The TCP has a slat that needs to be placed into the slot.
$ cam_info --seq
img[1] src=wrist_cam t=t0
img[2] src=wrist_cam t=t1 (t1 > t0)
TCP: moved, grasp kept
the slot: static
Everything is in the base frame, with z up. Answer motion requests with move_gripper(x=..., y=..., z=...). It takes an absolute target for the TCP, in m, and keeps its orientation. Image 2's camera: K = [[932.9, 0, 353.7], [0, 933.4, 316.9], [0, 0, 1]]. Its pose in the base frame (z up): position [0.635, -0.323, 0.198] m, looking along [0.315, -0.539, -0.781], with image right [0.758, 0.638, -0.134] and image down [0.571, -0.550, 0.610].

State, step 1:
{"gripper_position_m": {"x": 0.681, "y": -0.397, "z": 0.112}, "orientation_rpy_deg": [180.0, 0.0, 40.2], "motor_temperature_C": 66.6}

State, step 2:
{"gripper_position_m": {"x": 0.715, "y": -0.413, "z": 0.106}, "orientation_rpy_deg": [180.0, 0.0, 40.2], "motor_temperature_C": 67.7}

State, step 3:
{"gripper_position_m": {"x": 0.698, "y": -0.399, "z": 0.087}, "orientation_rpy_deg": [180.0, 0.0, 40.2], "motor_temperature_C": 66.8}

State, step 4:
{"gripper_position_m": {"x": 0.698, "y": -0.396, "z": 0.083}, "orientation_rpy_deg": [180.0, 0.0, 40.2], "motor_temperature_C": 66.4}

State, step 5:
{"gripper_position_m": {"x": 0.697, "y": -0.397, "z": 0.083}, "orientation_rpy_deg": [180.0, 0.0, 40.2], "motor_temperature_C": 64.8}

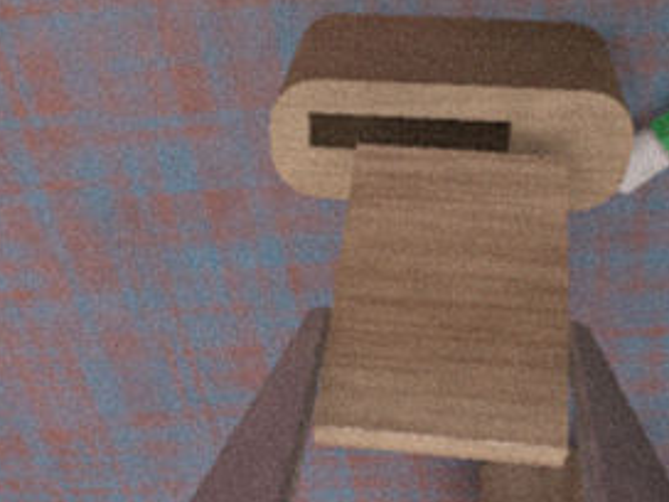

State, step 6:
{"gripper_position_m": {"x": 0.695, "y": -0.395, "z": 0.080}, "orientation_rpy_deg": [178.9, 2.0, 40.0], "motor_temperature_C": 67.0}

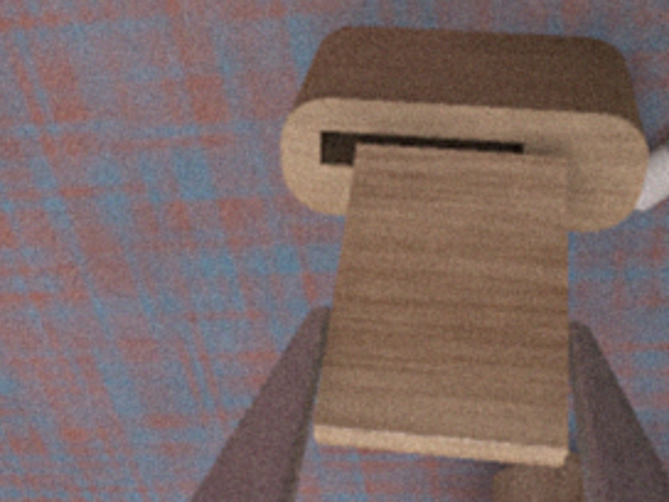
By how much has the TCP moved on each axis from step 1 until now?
{"x": 0.014, "y": 0.002, "z": -0.032}
